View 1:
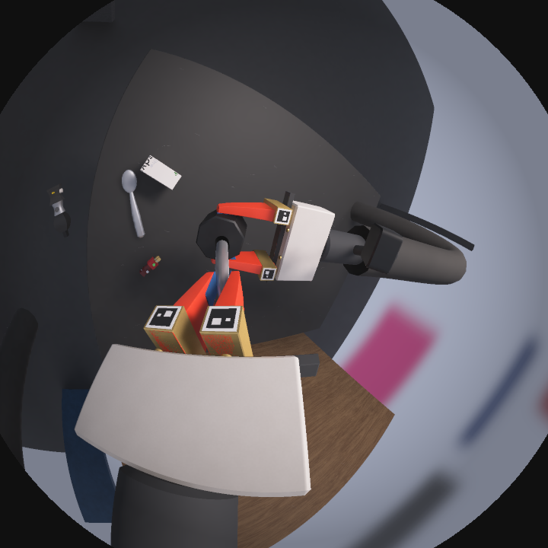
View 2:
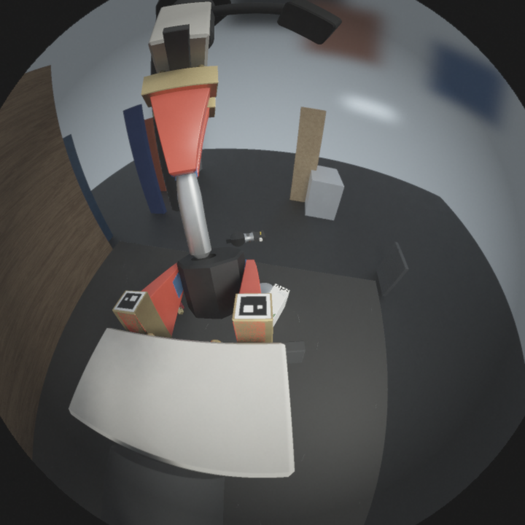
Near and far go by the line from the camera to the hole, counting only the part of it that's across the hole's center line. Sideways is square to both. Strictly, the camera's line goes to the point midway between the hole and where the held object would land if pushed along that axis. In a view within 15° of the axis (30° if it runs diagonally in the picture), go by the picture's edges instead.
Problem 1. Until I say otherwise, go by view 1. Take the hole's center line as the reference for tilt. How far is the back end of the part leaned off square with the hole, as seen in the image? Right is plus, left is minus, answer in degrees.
9.0°
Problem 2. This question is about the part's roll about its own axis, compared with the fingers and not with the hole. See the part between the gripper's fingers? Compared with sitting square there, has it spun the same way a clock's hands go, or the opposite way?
It has spun the same way as a clock's hands, by 8.3°.
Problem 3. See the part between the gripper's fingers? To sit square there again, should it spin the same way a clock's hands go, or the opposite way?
It should spin the opposite way to a clock's hands, by 8.3°.
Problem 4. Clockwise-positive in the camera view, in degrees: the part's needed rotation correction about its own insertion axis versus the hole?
-8.1°
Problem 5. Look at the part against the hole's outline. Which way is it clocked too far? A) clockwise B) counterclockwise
A
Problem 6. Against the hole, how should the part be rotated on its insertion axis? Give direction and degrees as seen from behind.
Anticlockwise 8.1°
